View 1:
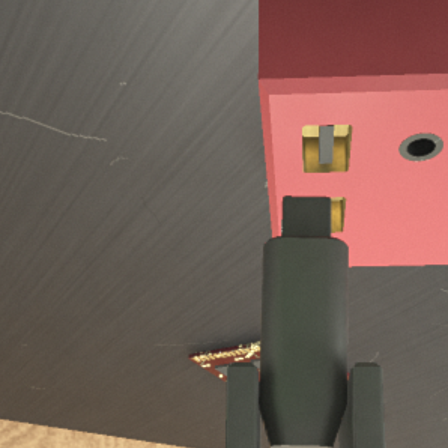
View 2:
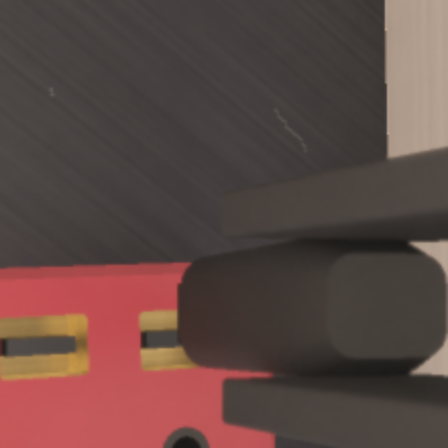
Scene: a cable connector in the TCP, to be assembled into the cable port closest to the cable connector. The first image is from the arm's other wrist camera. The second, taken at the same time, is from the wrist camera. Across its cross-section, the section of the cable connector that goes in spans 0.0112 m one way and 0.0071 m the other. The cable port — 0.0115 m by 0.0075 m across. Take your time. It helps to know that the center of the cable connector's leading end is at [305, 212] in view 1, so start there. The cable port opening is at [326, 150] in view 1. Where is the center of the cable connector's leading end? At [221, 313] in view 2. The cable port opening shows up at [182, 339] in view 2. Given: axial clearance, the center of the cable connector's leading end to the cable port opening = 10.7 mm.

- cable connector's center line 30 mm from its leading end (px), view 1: [301, 407]
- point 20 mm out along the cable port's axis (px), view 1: [328, 267]
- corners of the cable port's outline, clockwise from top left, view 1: [302, 125], [352, 124], [348, 172], [302, 173]
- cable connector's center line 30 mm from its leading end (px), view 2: [350, 307]
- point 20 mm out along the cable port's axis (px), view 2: [267, 344]
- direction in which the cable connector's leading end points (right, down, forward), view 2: [-0.19, 0.03, 0.98]
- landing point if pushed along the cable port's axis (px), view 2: [179, 312]
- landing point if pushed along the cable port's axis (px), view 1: [304, 151]

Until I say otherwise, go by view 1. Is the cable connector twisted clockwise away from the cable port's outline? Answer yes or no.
Yes

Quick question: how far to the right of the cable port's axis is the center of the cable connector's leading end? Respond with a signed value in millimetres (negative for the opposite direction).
-3

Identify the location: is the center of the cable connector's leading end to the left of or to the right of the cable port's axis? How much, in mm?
left, 3 mm

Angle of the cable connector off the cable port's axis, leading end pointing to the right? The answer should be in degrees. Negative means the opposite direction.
2

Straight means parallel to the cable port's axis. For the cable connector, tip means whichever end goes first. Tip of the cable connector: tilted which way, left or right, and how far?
2° to the right

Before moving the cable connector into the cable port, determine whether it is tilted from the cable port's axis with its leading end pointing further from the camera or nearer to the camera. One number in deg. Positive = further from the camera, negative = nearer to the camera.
-7

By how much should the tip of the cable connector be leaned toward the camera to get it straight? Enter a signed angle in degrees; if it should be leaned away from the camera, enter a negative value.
-7°

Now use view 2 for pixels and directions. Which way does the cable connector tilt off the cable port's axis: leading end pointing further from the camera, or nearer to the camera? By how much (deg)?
further, 7°

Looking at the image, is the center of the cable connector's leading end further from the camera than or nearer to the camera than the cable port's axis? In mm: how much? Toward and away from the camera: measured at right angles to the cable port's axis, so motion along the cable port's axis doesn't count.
0 mm
